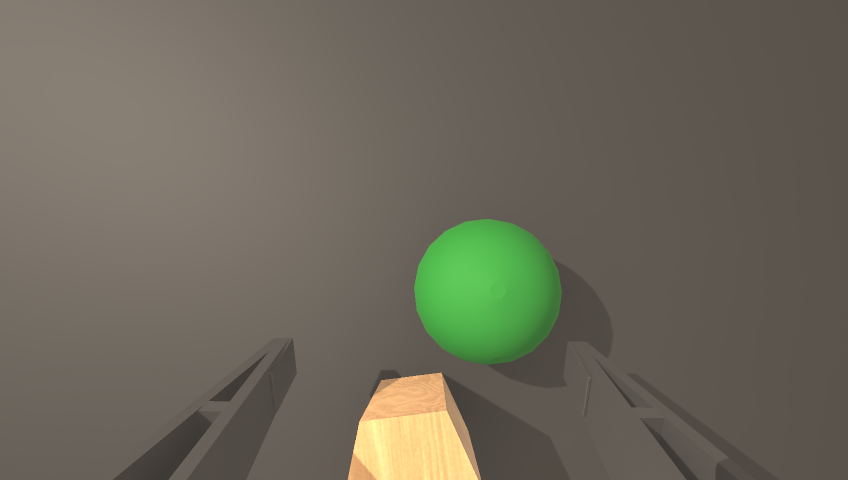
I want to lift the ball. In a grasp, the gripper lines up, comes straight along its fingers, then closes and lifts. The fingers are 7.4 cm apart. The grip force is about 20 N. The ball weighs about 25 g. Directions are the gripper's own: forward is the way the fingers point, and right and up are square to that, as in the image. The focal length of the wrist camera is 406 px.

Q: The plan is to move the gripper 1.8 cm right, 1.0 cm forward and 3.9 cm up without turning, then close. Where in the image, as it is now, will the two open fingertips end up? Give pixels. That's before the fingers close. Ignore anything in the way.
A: (357, 211) and (636, 213)

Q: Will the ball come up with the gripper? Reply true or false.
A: false

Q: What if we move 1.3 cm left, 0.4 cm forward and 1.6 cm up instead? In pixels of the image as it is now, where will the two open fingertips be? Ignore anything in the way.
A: (246, 295) and (518, 298)

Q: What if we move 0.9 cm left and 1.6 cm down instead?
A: (270, 403) and (527, 407)

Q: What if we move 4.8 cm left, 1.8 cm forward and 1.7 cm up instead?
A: (153, 271) and (394, 274)

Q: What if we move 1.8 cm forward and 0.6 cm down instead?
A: (314, 339) and (545, 342)
